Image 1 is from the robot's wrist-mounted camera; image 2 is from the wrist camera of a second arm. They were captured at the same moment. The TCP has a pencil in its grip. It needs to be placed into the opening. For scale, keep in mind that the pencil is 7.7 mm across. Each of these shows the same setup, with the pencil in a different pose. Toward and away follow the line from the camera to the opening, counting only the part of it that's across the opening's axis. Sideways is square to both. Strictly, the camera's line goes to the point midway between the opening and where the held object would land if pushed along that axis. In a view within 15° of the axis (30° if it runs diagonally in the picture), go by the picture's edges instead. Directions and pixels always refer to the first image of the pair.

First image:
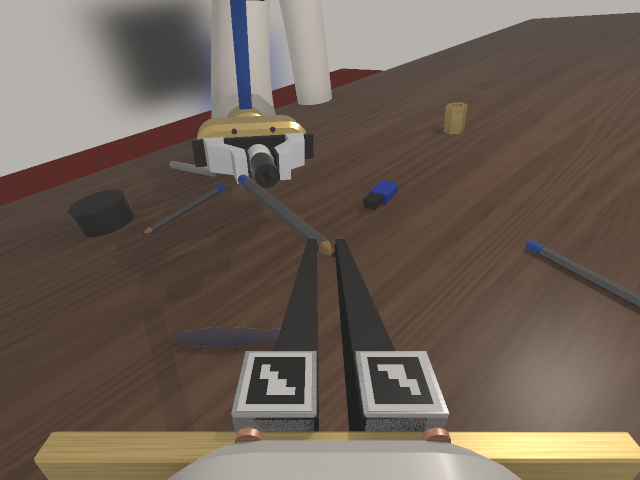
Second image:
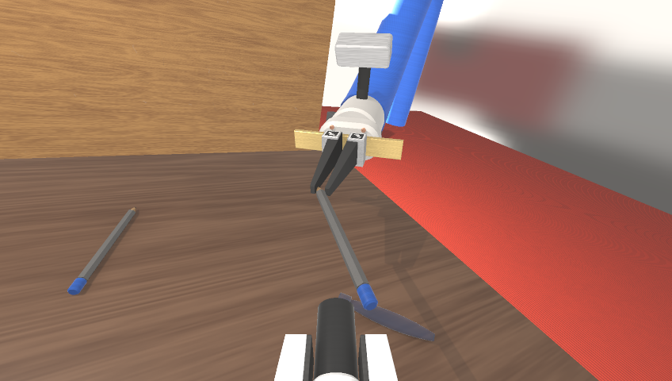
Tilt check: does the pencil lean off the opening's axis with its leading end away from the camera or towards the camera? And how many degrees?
Towards, 4°
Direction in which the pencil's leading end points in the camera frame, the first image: [-0.52, -0.43, 0.74]
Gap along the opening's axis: 1.7 mm

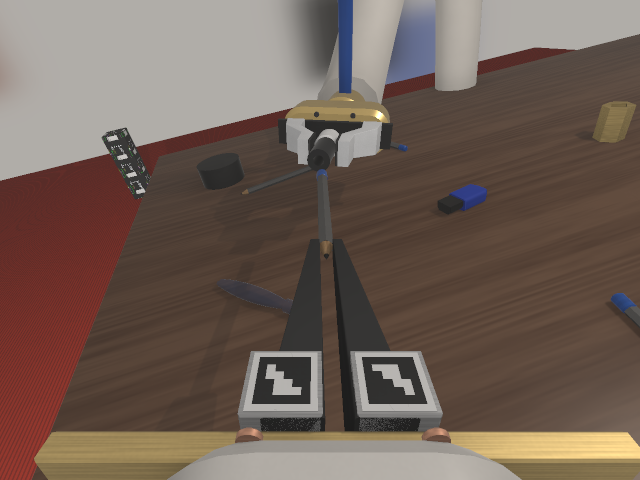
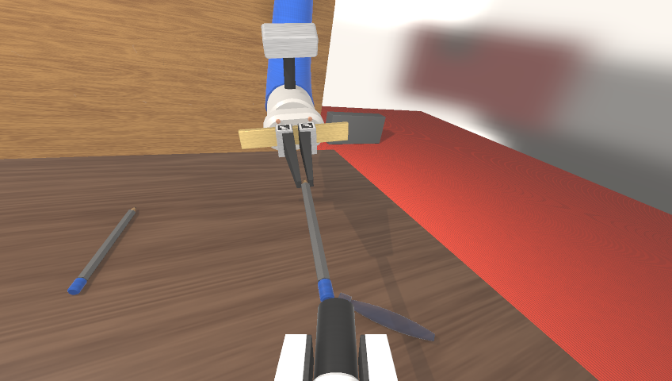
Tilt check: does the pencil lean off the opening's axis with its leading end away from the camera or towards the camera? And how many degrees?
Away, 8°
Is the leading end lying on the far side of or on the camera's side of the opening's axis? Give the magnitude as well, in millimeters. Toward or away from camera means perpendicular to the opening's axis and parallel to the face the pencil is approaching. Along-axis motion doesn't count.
Far side, 3.9 mm
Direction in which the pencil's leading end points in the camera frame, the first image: [0.00, -0.49, 0.87]
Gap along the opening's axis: 9.7 mm

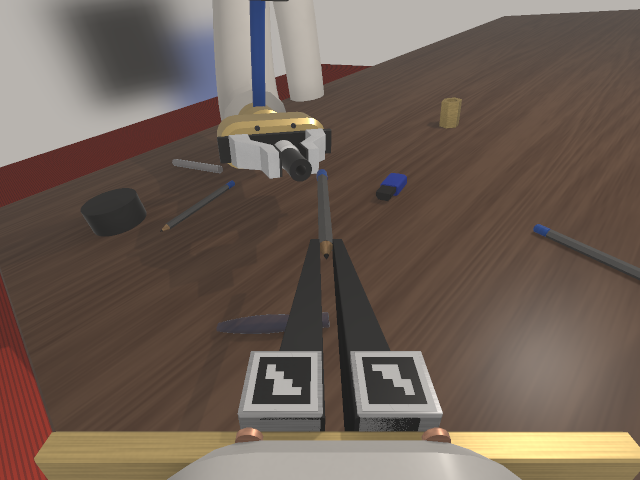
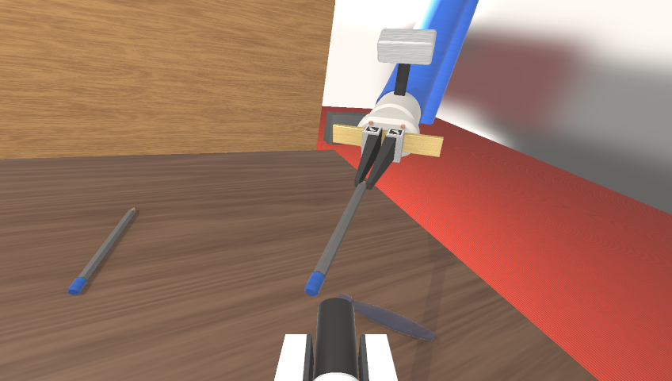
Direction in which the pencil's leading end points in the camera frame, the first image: [0.00, -0.49, 0.87]
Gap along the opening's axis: 10.0 mm

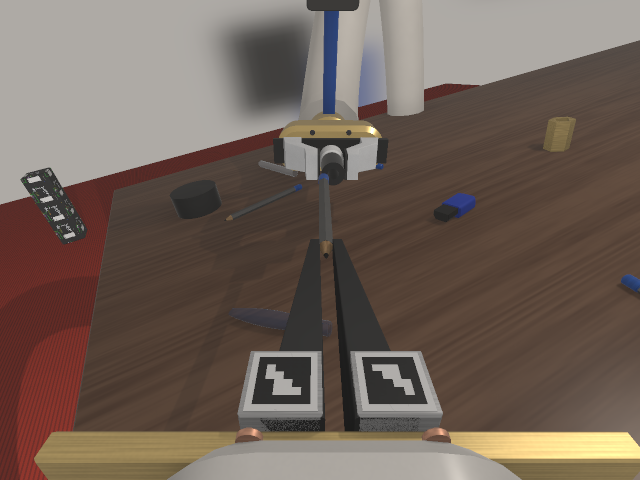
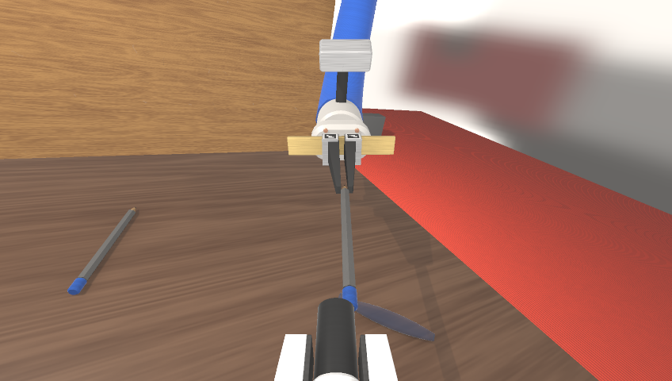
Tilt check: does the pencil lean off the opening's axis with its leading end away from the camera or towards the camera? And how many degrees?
0°
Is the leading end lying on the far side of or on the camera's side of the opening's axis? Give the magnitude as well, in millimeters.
Far side, 1.8 mm
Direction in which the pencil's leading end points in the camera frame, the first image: [0.01, -0.46, 0.89]
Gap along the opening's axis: 1.8 mm
